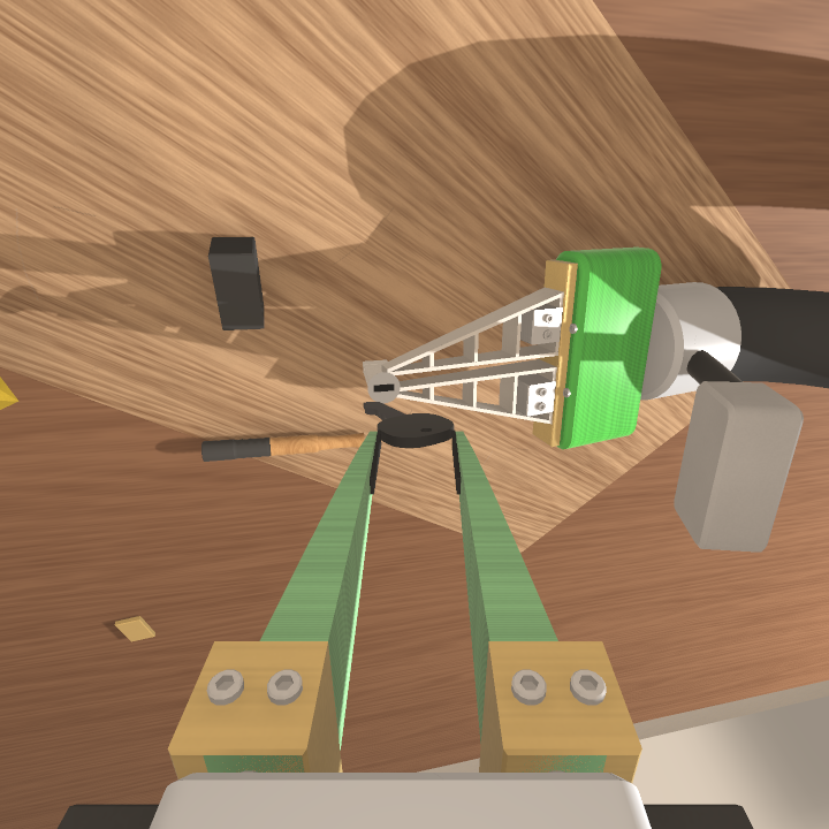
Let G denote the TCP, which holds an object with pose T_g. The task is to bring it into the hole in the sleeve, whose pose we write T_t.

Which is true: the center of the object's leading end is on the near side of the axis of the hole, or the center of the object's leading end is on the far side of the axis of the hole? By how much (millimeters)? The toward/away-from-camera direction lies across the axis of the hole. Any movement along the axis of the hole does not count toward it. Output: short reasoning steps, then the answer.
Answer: Tip at (366, 405), hole at (384, 387)
Gap along the axis ≈ 27.0 mm
Pushed straight in, it lands at (360, 383)
Its miss has a component of 12.2 px to the near side
Scale that way ≈ 2.14 px/mm
Offset = 12.2 / 2.14 = 5.7 mm
So: Near side, 5.7 mm
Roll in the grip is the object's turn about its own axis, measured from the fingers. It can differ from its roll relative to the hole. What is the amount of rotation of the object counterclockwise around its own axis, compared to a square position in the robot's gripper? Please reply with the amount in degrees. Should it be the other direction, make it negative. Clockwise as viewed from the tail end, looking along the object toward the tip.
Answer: 3
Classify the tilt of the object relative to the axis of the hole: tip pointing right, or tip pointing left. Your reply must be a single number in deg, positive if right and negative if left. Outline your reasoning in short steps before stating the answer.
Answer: Tip at (366, 405)
30 mm back along its center line: (404, 423)
If it were straight, that would be at (375, 436)
The difference has a component of 31.1 px right
At about 2.92 px/mm, that's 31.1 / 2.92 = 10.7 mm
Its tail end leans asin(10.7 / 30) = 21° that way, so its tip points left
So: -21
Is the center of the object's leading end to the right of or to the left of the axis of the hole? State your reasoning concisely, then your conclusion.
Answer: Tip at (366, 405), hole at (384, 387)
Gap along the axis ≈ 27.0 mm
Pushed straight in, it lands at (360, 383)
Its miss has a component of 21.1 px left
Scale that way ≈ 2.27 px/mm
Offset = 21.1 / 2.27 = 9.3 mm
So: Left
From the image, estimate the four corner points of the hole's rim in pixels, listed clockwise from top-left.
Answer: (373, 385), (394, 383), (394, 390), (373, 392)
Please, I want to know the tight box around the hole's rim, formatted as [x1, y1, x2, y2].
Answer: [373, 383, 394, 392]
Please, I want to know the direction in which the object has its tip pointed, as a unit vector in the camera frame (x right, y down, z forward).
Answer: [-0.52, -0.24, 0.82]
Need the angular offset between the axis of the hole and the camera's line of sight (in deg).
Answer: 21 degrees
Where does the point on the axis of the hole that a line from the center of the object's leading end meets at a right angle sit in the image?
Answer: (393, 410)
